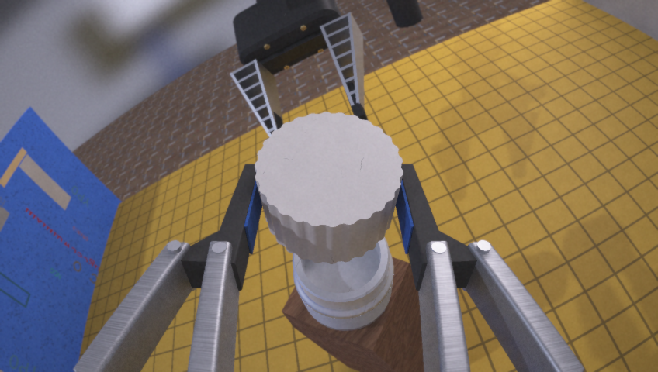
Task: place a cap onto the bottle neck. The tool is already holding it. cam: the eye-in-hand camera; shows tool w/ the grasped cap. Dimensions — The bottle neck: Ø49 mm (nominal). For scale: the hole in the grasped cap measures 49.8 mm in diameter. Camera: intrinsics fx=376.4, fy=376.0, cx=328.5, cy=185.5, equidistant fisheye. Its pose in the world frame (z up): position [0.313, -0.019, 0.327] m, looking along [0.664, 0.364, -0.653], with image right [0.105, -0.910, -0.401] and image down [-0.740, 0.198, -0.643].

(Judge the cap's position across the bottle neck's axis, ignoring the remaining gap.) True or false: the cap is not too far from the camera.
False

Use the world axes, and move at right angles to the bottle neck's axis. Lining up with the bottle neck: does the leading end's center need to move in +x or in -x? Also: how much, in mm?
-x, 6.4 mm

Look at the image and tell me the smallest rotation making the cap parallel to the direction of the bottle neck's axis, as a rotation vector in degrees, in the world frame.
[-6, -1, -1]

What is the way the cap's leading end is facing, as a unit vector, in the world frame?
[0.09, 0.41, -0.91]

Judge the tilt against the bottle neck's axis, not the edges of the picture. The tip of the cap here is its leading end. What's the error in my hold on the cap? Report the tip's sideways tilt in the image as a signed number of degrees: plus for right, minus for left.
-6°

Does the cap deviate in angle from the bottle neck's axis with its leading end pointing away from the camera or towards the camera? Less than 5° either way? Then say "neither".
neither

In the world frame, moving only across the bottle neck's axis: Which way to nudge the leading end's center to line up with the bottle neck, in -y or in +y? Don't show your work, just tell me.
-y

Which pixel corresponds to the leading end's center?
(328, 205)

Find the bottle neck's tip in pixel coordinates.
(340, 255)

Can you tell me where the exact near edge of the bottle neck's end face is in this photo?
(348, 298)

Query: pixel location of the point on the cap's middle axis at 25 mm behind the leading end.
(328, 168)

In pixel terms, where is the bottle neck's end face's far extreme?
(333, 215)

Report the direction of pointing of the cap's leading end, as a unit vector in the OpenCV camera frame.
[0.00, 0.60, 0.80]

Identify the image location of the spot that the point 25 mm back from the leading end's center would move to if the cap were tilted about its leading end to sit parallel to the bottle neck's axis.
(322, 169)

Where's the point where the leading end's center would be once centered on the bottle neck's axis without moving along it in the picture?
(334, 219)

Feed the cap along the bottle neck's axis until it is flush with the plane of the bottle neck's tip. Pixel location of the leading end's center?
(336, 243)
